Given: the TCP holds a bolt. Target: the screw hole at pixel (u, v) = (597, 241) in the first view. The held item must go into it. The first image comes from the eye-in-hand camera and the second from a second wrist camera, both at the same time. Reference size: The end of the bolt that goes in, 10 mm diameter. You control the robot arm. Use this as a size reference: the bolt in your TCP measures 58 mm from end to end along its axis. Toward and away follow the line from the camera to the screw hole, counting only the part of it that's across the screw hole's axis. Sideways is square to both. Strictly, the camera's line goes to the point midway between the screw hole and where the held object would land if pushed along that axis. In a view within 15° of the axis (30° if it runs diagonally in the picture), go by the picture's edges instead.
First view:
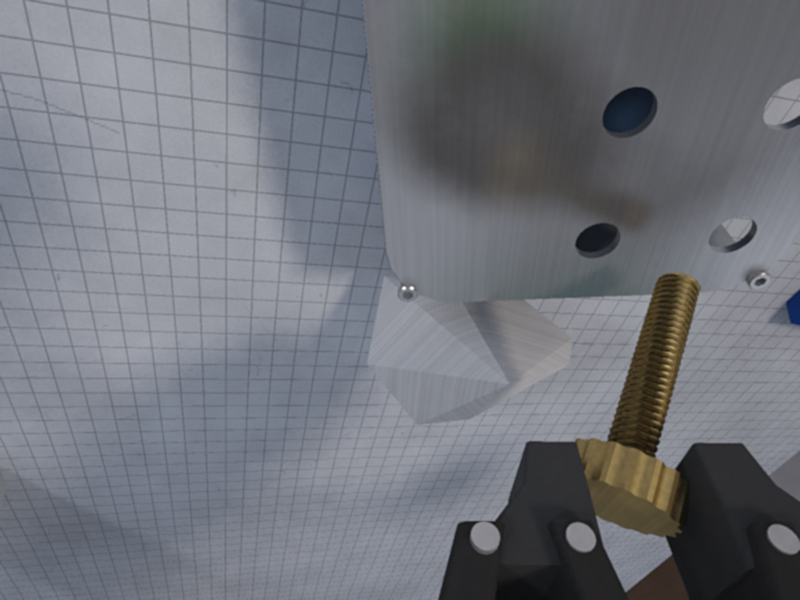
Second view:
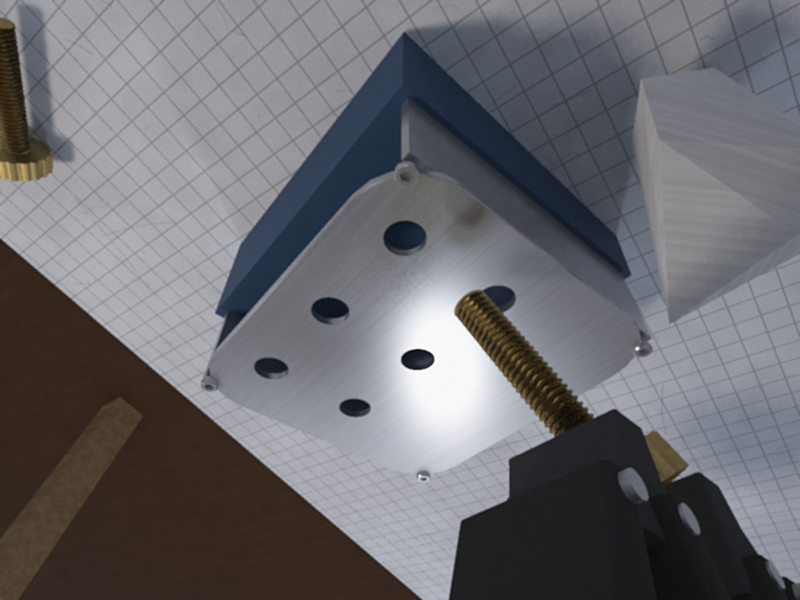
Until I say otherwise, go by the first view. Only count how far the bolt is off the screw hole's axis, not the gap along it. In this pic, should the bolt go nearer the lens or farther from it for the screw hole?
Nearer
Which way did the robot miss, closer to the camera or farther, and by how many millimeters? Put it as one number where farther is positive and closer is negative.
+11.3 mm
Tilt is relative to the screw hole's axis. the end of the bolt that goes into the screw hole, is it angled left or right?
right
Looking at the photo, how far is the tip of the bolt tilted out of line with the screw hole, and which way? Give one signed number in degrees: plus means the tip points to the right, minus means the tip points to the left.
31°
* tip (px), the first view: (678, 284)
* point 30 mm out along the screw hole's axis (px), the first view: (634, 322)
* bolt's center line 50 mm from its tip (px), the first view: (624, 469)
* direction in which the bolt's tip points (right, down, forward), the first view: [0.46, -0.77, 0.45]
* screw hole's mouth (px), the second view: (495, 300)
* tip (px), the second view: (468, 302)
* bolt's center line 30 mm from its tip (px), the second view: (545, 393)
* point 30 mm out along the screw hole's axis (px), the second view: (511, 381)
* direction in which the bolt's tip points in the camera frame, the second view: [-0.50, -0.67, 0.55]
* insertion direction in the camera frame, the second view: [0.01, -0.68, 0.73]
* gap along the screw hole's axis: 14.7 mm
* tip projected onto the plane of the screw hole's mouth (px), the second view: (463, 266)
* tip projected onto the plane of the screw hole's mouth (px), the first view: (657, 248)
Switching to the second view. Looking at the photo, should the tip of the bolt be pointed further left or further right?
It should be pointed further right.
